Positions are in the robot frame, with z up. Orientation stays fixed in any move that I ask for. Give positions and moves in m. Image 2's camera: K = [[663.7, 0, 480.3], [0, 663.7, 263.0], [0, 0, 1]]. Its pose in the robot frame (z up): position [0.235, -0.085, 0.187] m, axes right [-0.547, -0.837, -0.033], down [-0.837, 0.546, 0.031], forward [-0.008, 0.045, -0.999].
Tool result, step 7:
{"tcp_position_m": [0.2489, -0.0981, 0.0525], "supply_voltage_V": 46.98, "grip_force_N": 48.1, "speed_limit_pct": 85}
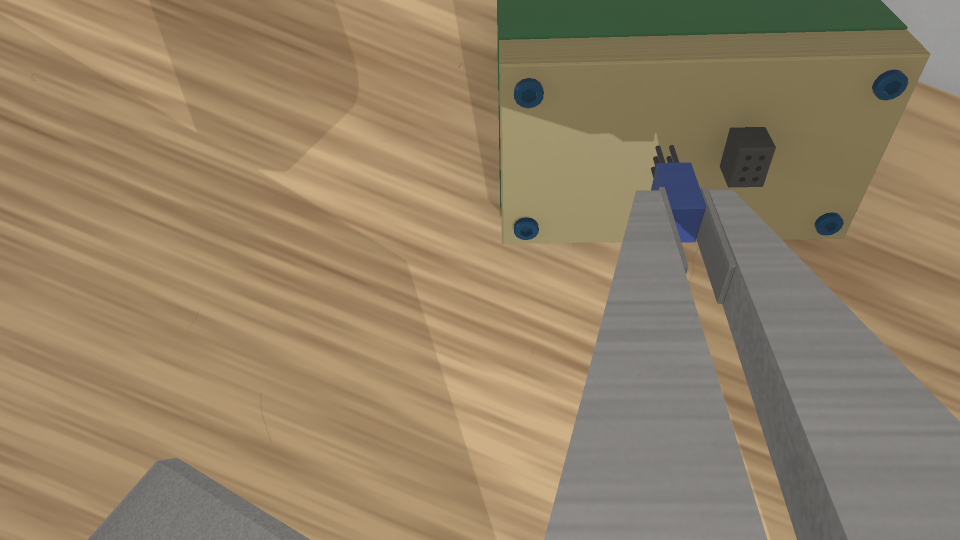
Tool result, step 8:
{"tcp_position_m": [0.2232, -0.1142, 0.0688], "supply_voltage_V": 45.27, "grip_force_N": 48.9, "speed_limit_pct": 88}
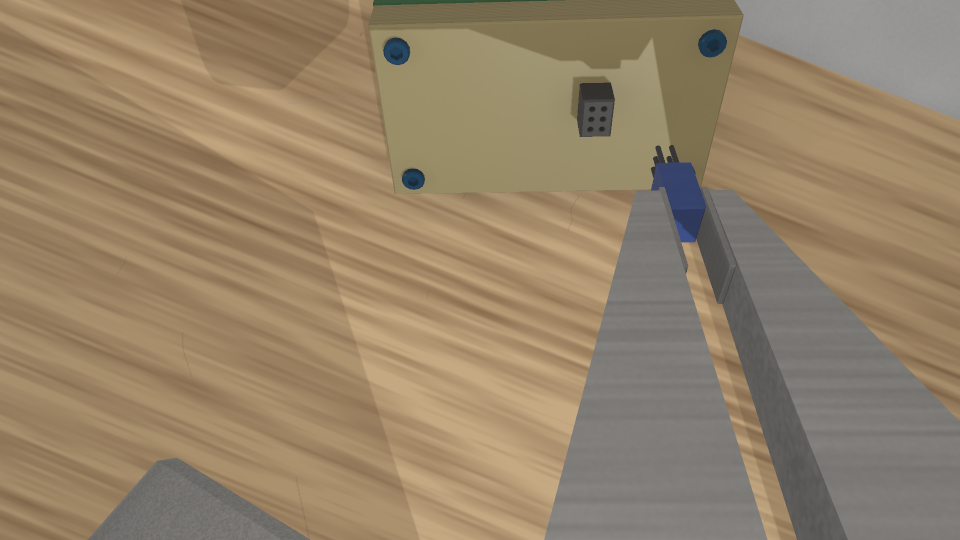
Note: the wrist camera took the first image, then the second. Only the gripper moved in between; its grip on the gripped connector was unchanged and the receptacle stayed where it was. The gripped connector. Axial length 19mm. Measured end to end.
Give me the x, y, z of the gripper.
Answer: [0.2232, -0.1142, 0.0688]
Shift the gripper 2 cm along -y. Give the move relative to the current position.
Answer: [0.0000, -0.0200, 0.0000]
